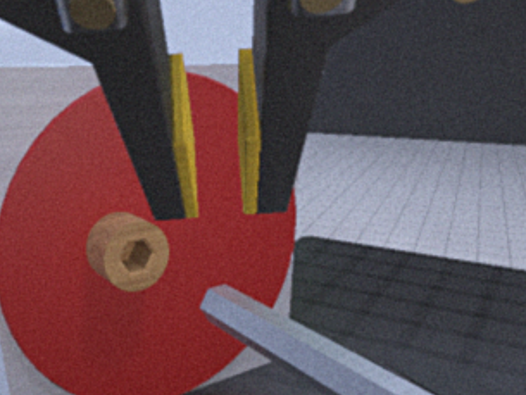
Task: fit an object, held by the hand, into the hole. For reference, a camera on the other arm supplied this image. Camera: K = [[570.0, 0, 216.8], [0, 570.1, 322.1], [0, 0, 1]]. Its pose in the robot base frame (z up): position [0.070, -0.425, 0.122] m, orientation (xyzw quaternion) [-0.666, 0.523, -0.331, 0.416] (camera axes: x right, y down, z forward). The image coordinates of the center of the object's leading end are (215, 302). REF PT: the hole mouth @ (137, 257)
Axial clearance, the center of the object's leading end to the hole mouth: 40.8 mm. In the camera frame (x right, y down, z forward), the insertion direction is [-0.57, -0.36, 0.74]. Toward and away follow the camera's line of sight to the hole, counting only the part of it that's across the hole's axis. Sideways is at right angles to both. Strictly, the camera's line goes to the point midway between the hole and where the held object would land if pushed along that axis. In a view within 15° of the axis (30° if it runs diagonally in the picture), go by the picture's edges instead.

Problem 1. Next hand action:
It's lined up and straight, so slide it straight in.
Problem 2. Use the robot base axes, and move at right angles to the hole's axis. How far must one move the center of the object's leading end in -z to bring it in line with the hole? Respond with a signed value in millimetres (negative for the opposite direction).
+0.1
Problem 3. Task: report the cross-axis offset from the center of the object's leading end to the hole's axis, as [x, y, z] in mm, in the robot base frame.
[0.0, 0.0, -0.1]
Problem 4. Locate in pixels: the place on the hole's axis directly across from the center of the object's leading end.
(215, 302)
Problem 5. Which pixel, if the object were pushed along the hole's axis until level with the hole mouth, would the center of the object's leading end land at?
(137, 256)
